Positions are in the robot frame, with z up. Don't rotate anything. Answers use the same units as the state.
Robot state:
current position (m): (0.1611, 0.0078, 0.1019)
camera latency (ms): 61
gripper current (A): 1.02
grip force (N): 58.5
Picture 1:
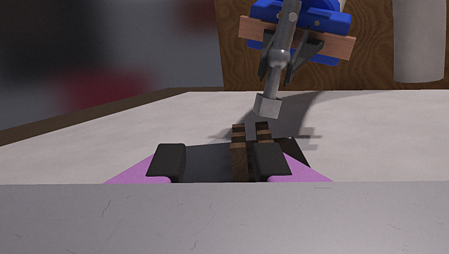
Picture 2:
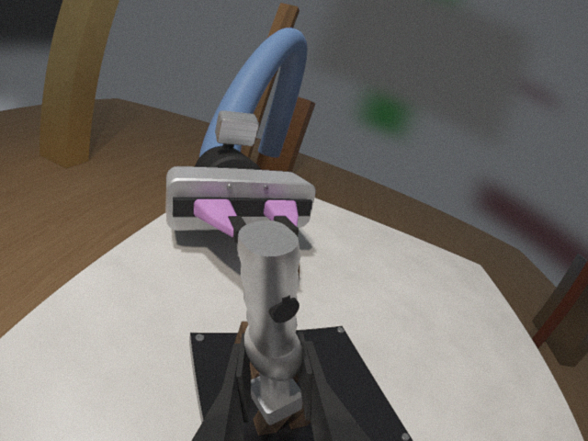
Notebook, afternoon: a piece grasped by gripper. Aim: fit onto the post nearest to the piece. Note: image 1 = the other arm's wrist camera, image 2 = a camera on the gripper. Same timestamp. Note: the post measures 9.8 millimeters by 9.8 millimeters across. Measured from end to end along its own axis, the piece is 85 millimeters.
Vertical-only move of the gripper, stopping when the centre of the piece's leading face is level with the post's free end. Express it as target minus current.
(0.0000, 0.0000, -0.0065)
